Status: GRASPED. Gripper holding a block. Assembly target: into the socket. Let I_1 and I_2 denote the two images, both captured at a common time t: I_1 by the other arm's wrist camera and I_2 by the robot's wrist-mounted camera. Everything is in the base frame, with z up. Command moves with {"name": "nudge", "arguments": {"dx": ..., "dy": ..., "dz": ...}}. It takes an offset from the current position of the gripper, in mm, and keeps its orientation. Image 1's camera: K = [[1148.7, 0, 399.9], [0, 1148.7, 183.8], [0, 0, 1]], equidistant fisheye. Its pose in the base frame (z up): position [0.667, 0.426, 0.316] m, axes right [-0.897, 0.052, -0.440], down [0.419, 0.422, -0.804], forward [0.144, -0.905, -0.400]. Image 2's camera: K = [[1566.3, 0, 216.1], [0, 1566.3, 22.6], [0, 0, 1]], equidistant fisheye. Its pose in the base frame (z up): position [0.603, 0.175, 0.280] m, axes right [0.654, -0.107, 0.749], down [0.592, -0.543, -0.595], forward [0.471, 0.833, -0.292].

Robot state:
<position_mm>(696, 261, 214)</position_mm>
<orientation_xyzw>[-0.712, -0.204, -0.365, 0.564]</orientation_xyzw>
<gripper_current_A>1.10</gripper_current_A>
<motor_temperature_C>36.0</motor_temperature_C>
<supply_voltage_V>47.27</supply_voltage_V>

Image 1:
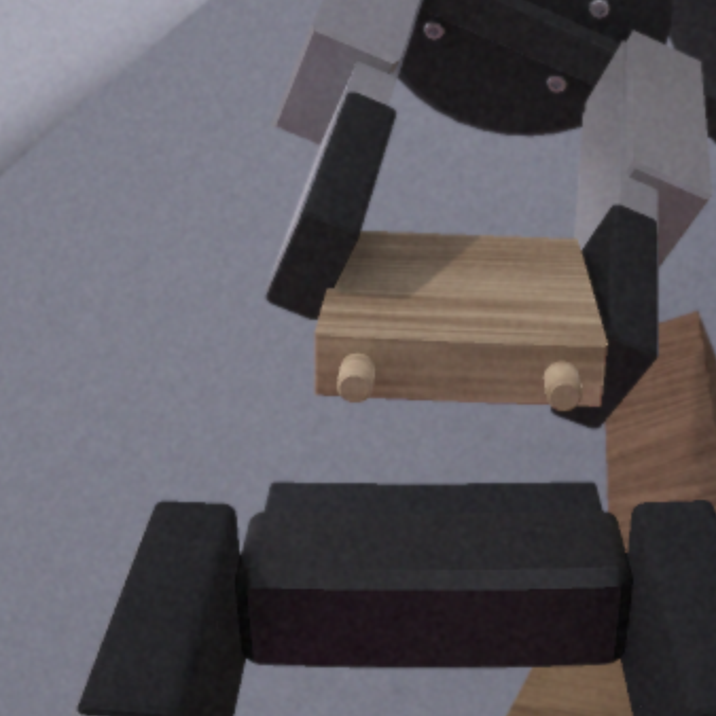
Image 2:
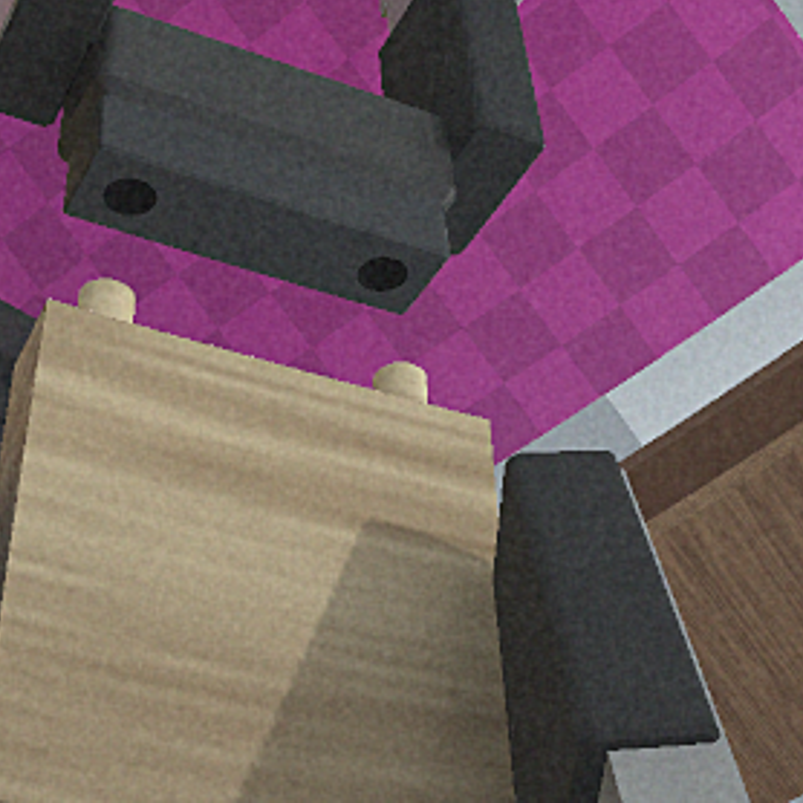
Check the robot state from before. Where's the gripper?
(696, 261, 214)

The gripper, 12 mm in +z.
{"name": "nudge", "arguments": {"dx": 0, "dy": 0, "dz": 12}}

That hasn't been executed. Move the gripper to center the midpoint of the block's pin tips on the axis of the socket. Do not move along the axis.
{"name": "nudge", "arguments": {"dx": 7, "dy": 1, "dz": -6}}
